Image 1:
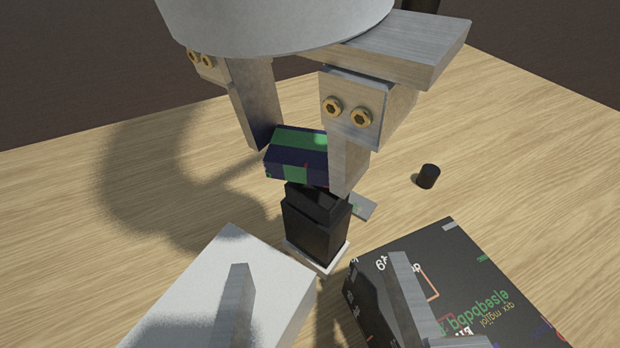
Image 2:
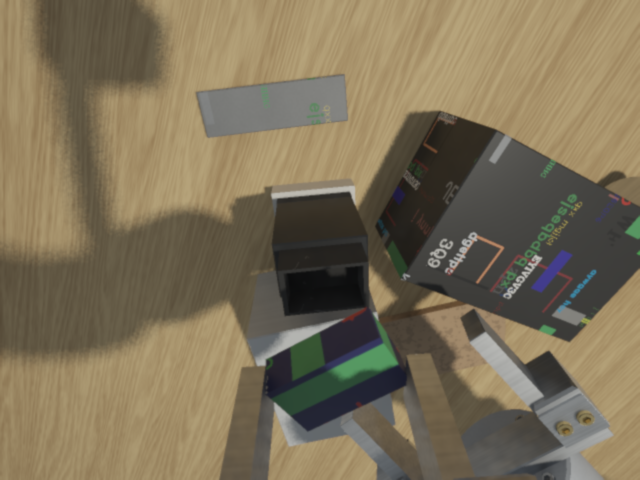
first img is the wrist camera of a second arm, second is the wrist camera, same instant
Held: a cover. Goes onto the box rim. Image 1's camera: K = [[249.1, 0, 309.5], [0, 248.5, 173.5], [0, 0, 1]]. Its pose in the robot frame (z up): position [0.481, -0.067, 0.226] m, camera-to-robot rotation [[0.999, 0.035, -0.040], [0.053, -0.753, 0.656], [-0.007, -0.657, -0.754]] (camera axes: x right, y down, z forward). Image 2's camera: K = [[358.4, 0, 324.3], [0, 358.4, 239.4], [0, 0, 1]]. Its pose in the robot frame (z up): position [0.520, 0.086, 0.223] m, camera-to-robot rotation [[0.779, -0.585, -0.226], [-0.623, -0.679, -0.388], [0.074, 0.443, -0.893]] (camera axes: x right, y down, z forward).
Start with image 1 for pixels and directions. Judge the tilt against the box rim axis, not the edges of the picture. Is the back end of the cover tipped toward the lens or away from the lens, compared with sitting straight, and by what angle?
Toward the lens, 5.5°
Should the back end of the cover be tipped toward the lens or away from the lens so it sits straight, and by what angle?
Away from the lens, 5.5°
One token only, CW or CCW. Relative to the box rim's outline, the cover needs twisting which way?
CW
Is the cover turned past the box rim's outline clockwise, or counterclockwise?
counterclockwise
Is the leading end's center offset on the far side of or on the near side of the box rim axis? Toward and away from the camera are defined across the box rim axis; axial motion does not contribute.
near side
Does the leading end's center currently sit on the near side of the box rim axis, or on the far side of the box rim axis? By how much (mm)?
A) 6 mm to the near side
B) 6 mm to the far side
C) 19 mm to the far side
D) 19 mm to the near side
A
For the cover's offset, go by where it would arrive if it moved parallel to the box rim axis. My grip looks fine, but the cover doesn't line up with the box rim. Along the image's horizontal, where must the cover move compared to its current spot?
To the right of it.
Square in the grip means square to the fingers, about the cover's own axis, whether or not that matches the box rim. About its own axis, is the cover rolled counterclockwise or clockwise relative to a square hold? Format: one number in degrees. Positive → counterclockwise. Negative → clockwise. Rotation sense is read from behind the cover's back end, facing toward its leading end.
25.4
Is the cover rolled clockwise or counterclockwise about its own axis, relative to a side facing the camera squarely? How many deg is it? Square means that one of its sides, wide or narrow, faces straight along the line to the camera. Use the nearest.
clockwise, 12.9°
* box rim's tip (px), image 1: (316, 187)
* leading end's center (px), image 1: (309, 164)
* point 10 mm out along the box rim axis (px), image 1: (317, 176)
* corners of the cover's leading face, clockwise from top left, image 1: (280, 141), (348, 152), (342, 190), (266, 177)
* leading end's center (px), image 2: (333, 354)
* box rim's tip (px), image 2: (325, 289)
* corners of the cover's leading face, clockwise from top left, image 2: (265, 358), (368, 305), (398, 350), (304, 396)
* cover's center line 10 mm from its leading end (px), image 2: (339, 380)
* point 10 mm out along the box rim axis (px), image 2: (327, 306)
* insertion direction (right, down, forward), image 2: [-0.07, -0.44, 0.89]
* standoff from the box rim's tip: 25 mm
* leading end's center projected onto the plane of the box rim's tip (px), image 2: (327, 305)
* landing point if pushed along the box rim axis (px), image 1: (309, 195)
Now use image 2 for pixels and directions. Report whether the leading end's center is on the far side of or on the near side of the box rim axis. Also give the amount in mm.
far side, 7 mm
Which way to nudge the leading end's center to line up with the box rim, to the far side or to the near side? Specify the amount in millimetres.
near side, 7 mm
